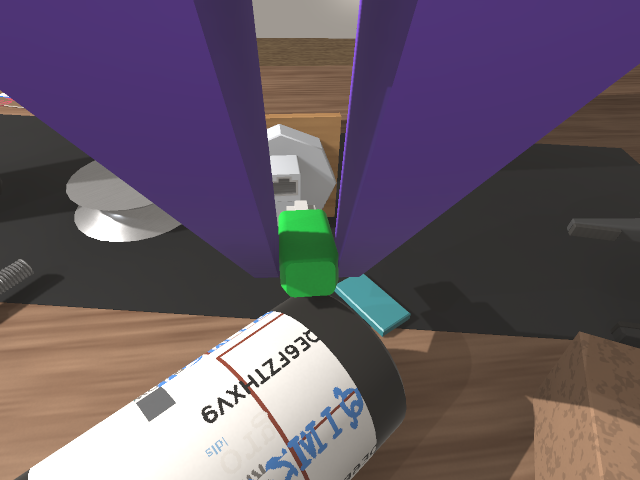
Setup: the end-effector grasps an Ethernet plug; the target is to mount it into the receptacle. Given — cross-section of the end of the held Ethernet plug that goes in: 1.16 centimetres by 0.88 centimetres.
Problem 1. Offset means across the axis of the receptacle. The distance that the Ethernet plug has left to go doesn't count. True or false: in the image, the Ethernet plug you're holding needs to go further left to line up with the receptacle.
True
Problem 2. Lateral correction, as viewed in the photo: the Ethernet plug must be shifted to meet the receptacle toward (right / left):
Left
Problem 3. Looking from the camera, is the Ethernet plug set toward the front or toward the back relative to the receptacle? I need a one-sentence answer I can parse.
It is set toward the front.
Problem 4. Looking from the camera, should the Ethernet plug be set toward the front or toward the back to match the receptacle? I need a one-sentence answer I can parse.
It should be set toward the back.
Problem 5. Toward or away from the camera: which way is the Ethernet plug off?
Toward the camera
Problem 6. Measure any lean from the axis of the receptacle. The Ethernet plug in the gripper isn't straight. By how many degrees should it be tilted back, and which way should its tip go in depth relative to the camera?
15°, tip toward the camera
